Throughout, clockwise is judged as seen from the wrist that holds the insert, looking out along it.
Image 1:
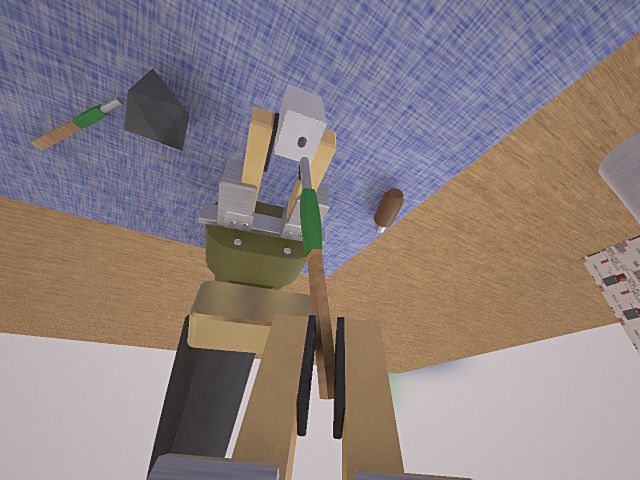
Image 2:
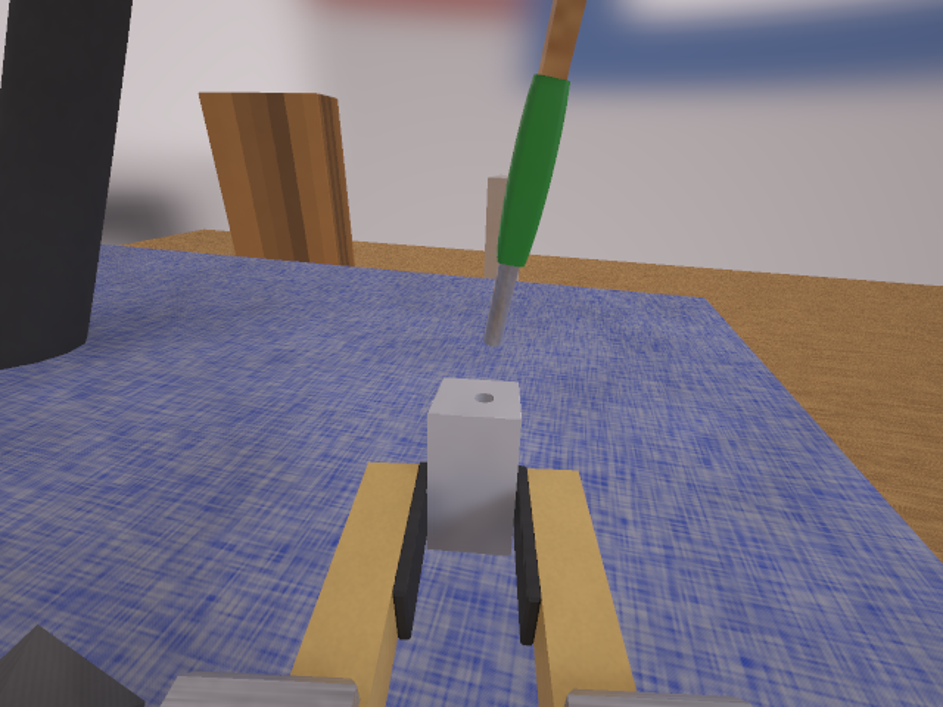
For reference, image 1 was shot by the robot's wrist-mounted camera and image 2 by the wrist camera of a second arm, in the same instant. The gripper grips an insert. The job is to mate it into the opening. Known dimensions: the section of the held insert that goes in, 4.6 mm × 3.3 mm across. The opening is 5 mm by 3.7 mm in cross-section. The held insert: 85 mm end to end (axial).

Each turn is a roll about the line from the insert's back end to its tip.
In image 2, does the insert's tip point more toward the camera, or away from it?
away
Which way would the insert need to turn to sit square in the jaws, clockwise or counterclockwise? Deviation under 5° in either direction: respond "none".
counterclockwise
